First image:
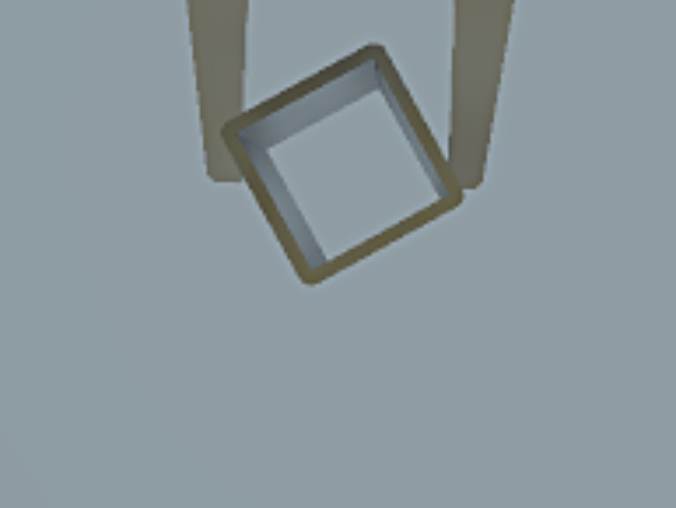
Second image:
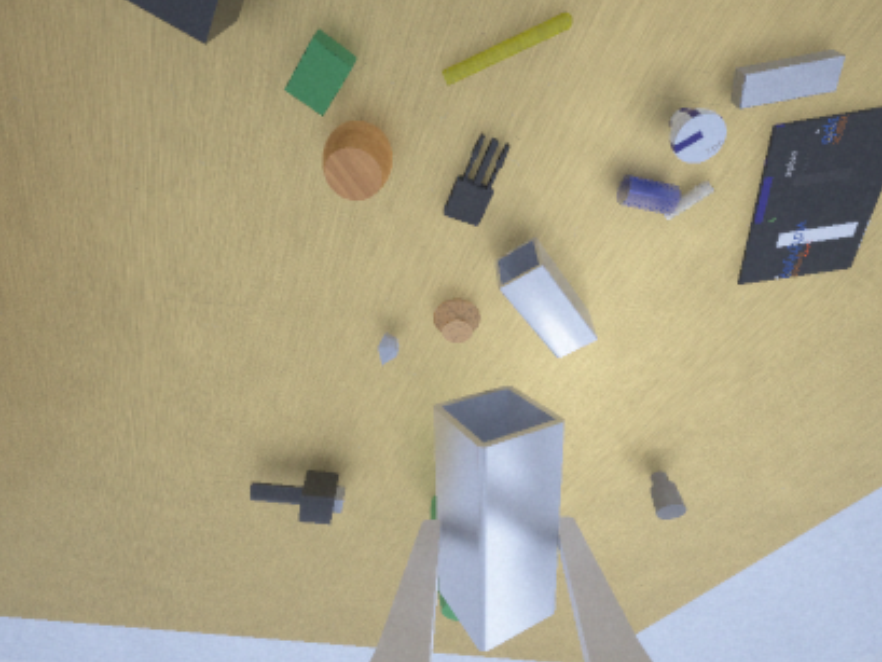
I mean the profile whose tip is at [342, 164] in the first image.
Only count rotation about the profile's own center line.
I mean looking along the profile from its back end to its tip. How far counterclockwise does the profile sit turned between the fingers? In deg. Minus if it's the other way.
-30

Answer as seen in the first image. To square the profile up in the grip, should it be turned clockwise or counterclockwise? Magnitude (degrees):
30 deg clockwise
